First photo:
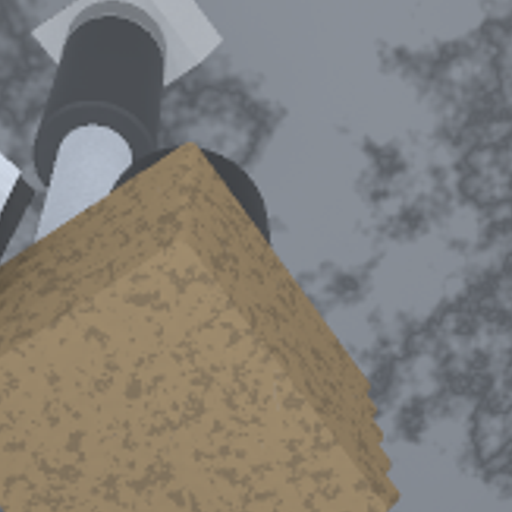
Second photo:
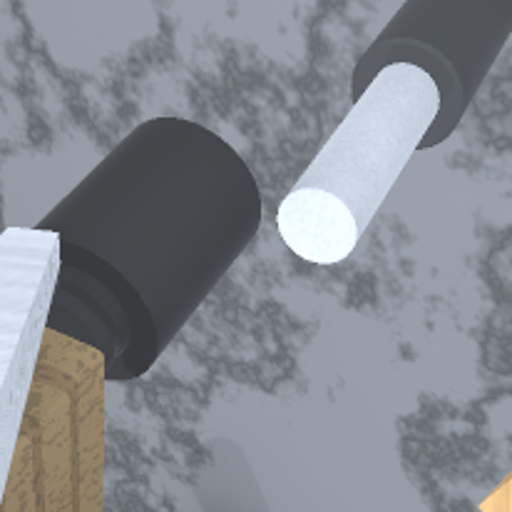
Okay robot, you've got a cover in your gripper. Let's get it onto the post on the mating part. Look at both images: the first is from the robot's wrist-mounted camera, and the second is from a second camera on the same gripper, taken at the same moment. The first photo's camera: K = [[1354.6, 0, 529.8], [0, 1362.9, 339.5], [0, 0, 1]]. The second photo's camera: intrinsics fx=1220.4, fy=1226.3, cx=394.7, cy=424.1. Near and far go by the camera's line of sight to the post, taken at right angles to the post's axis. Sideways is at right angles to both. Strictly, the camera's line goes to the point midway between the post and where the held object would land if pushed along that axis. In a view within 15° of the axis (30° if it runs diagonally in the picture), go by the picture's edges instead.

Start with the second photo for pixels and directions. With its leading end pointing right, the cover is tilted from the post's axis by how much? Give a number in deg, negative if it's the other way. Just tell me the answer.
+1

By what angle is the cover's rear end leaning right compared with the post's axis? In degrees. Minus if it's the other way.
-1

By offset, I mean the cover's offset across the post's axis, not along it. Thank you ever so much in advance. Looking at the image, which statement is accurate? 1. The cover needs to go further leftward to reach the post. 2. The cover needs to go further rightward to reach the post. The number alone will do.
2

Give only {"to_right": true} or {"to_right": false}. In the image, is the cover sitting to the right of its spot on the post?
{"to_right": false}

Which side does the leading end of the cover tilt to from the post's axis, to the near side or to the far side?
near side
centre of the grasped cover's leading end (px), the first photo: x=186, y=225
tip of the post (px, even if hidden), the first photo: x=73, y=273
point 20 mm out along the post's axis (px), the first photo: x=58, y=353
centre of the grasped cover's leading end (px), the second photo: x=192, y=186
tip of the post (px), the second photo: x=316, y=226
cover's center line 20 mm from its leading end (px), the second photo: x=102, y=286
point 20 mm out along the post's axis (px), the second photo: x=255, y=316
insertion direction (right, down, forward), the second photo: [0.28, -0.60, 0.75]
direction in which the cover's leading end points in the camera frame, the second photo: [0.36, -0.66, 0.66]
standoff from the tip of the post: 3 mm
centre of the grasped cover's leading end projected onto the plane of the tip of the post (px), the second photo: x=203, y=174
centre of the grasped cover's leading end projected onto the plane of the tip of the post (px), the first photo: x=187, y=214
